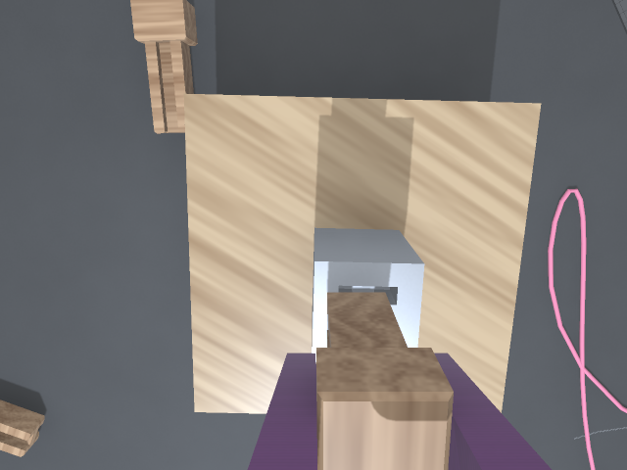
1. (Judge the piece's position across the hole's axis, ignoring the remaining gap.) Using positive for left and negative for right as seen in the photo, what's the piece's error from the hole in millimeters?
+3.2 mm
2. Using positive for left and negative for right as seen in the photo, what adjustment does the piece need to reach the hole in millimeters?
-3.2 mm
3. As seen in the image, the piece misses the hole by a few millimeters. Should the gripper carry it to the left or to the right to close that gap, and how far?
To the right, 3.2 mm
